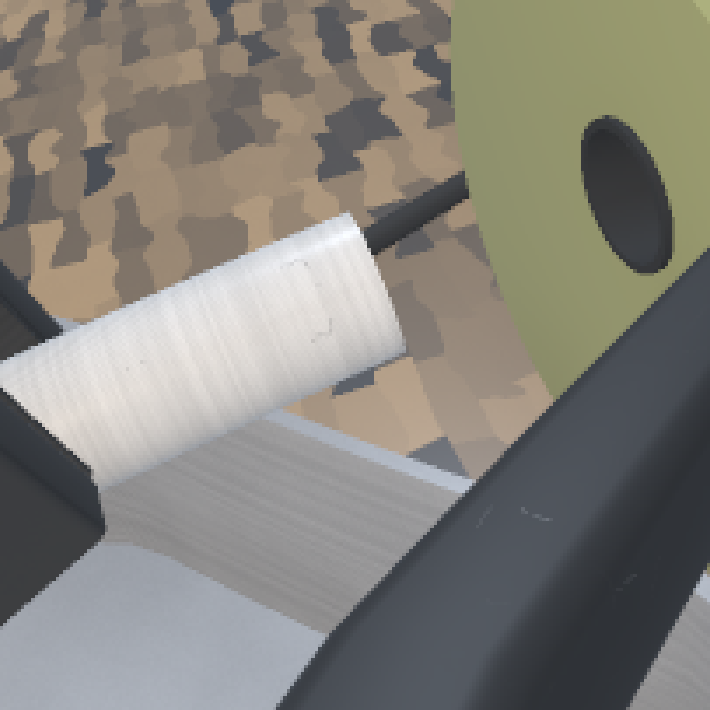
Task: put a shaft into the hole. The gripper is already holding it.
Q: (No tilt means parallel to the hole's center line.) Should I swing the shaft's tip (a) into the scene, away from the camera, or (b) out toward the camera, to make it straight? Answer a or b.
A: a

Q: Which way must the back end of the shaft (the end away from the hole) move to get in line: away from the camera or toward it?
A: Toward it

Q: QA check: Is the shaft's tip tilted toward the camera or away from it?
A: The tip is tilted 6° toward the camera.

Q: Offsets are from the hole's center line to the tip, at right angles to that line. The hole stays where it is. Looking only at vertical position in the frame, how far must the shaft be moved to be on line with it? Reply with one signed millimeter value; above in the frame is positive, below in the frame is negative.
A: -1 mm

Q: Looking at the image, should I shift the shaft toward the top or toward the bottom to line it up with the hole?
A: Shift it toward the bottom of the image.

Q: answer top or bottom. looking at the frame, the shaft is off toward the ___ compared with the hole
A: top

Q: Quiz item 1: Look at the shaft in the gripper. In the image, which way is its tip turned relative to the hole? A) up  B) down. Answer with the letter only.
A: A
